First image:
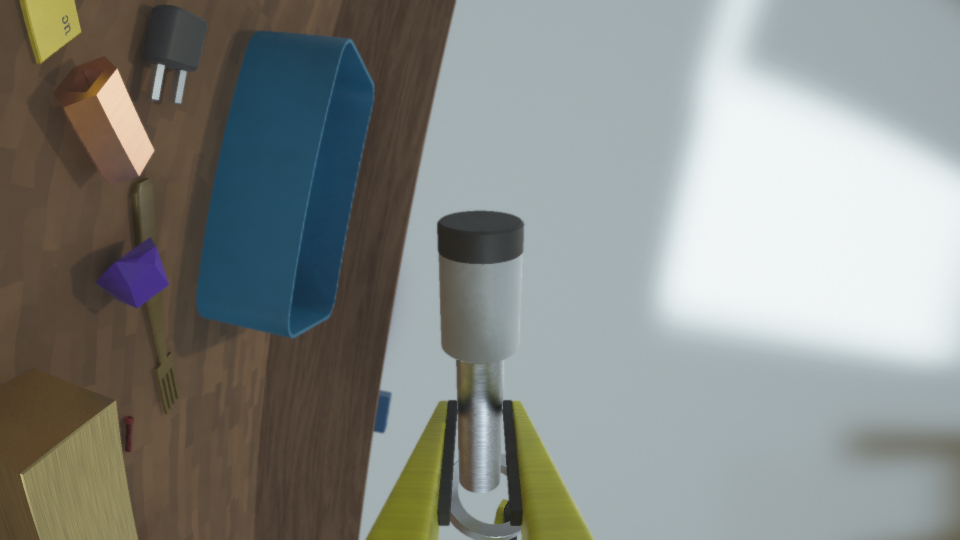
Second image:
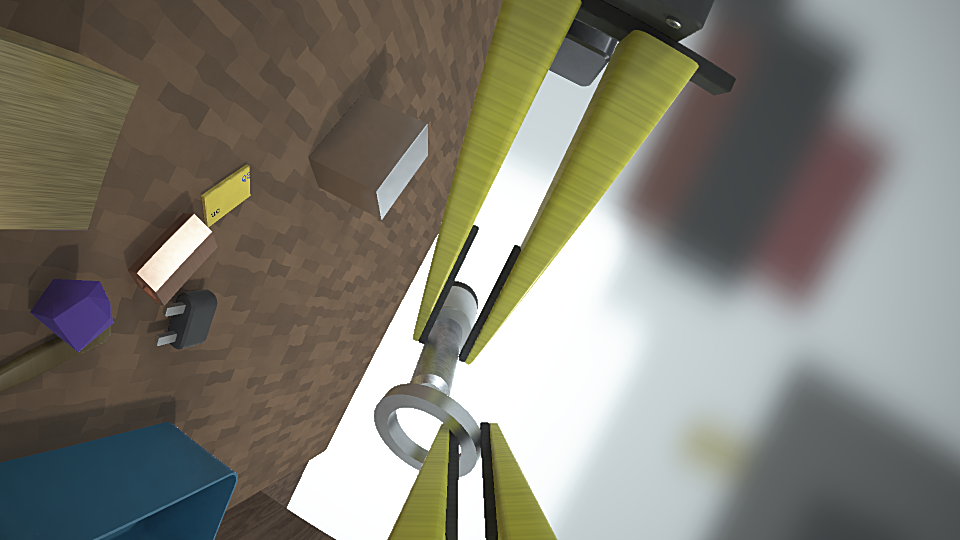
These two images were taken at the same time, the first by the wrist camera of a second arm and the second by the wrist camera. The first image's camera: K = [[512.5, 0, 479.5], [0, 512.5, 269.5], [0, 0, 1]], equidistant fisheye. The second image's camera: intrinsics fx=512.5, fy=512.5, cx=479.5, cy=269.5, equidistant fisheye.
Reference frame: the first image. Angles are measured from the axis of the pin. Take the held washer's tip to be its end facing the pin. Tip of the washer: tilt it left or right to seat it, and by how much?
Left by 13°
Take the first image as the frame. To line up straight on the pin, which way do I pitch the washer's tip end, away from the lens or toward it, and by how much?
Away from the lens, 20°
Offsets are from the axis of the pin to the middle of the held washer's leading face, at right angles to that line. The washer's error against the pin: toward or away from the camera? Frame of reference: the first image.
Away
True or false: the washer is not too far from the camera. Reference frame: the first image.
False
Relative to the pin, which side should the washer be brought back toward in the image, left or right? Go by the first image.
Left
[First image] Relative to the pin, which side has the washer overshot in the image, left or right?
Right
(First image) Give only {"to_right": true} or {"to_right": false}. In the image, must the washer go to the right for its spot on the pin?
{"to_right": false}
